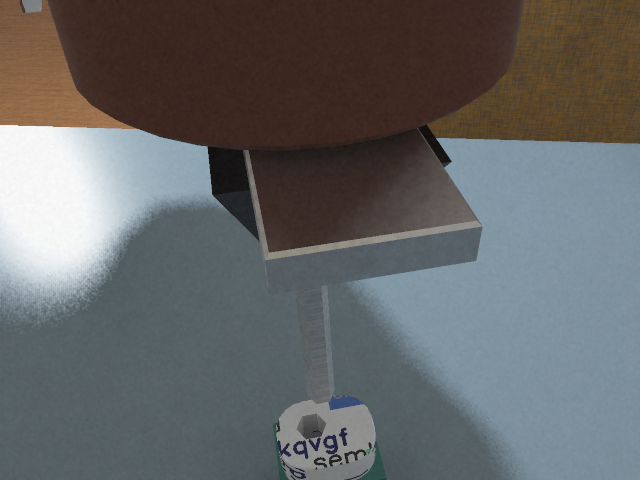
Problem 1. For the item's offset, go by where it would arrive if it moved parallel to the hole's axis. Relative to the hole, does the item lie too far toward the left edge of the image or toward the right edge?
It lies too far toward the right edge.

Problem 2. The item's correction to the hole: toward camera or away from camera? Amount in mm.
Toward camera, 6 mm.
